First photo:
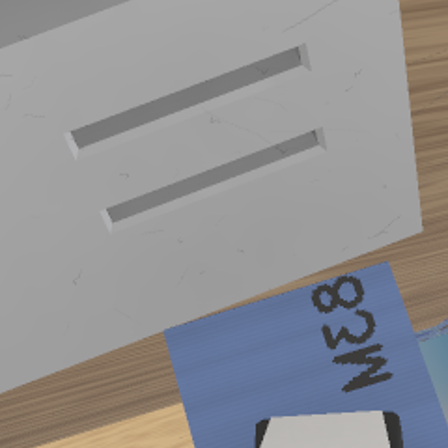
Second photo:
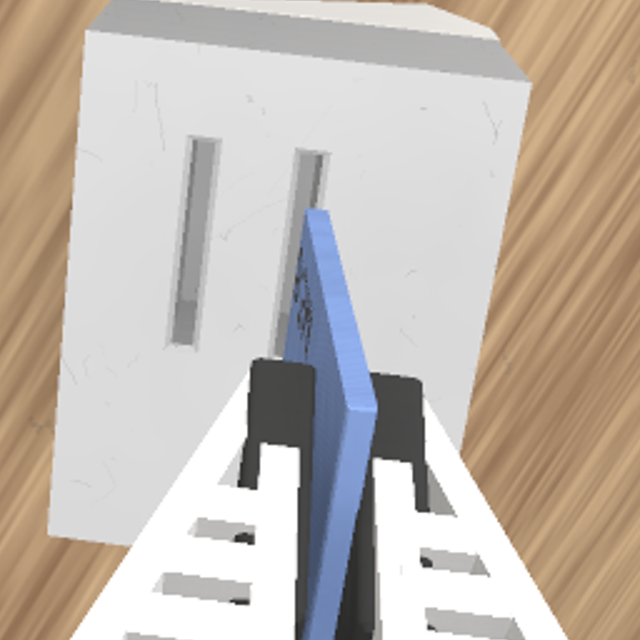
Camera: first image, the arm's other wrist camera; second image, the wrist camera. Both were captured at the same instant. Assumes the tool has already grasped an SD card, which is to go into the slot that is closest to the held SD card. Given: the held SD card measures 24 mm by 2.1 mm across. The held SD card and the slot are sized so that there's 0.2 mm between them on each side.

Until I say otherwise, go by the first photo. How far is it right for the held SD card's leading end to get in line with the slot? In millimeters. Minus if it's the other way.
-1
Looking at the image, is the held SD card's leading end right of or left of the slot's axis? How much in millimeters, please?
1 mm right
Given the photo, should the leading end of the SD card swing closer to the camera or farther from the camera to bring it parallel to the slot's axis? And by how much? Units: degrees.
4.8 degrees farther
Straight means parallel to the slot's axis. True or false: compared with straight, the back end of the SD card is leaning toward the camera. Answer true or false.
false
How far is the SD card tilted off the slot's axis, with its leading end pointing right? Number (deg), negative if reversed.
5.0
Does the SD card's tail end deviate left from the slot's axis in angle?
Yes
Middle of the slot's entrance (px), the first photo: (215, 180)
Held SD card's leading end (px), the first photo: (276, 299)
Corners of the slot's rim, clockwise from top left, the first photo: (107, 213), (317, 133), (320, 149), (114, 227)
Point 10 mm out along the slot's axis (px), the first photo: (243, 247)
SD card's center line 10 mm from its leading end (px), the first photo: (302, 382)
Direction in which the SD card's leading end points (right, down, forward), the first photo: [-0.28, -0.89, 0.37]
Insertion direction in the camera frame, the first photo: [-0.34, -0.83, 0.45]
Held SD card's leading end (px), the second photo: (299, 321)
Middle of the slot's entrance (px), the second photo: (297, 261)
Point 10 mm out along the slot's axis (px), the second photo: (297, 298)
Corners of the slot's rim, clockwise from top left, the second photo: (300, 154), (323, 157), (294, 361), (272, 358)
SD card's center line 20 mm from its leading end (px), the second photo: (320, 448)
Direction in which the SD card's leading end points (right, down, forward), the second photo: [0.00, -0.38, 0.92]
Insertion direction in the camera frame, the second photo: [0.08, -0.30, 0.95]
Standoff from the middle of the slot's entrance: 18 mm
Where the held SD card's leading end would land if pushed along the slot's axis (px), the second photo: (298, 252)
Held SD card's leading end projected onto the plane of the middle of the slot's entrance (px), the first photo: (224, 177)
